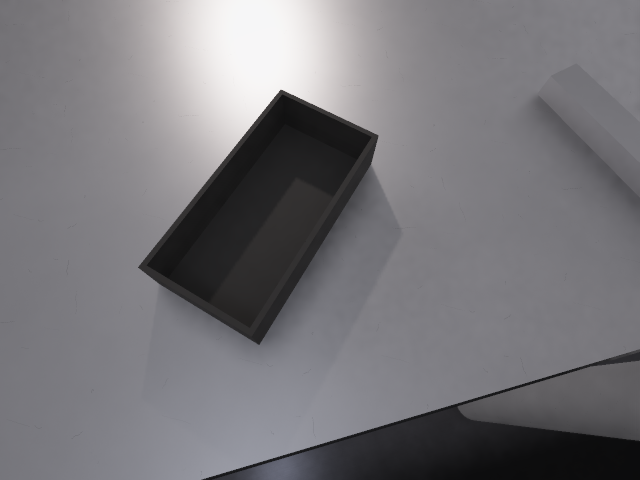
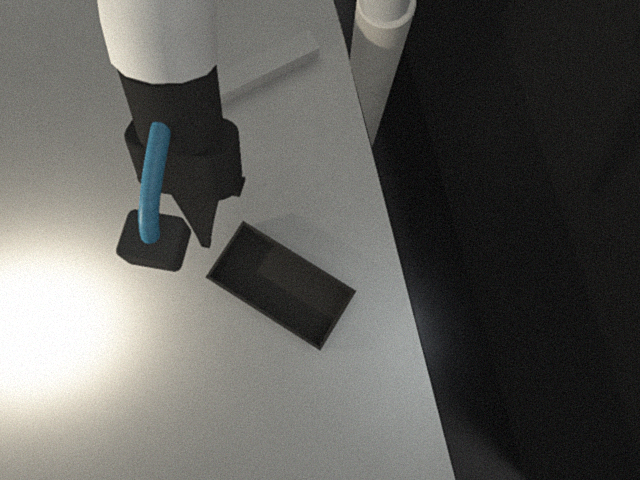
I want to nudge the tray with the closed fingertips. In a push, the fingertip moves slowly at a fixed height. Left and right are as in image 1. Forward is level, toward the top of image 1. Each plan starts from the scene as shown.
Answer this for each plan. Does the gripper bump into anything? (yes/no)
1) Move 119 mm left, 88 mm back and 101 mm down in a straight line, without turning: no
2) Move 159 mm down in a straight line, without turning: yes
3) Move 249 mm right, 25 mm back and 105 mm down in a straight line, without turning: no
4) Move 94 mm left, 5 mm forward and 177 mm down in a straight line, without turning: yes
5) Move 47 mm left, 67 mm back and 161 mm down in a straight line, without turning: yes
